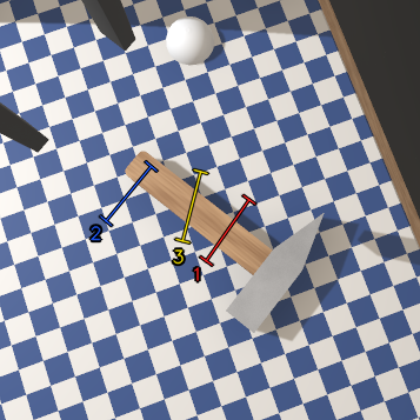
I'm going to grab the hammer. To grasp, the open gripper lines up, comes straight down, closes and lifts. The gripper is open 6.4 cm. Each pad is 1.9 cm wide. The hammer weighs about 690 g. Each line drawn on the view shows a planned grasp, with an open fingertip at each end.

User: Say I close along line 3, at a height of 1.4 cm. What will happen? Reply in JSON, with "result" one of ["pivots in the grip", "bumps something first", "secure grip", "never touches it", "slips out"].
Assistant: {"result": "pivots in the grip"}
